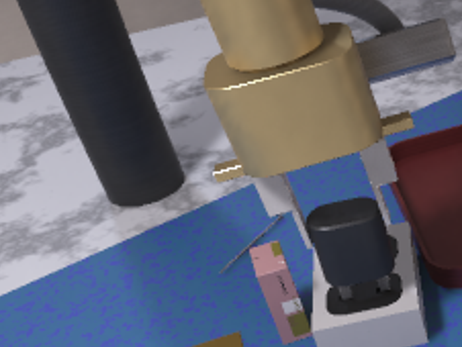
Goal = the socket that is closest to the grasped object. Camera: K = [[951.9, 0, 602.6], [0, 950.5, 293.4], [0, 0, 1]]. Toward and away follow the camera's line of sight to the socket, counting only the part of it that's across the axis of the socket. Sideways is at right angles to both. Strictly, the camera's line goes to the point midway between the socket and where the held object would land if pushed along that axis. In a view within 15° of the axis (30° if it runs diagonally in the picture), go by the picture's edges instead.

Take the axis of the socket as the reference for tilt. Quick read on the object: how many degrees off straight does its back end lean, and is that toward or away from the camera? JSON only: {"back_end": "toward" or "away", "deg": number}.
{"back_end": "toward", "deg": 3.5}

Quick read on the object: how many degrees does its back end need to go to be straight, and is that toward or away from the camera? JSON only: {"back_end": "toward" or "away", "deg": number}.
{"back_end": "away", "deg": 3.5}

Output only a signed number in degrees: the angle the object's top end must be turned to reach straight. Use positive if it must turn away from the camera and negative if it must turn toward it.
3.5
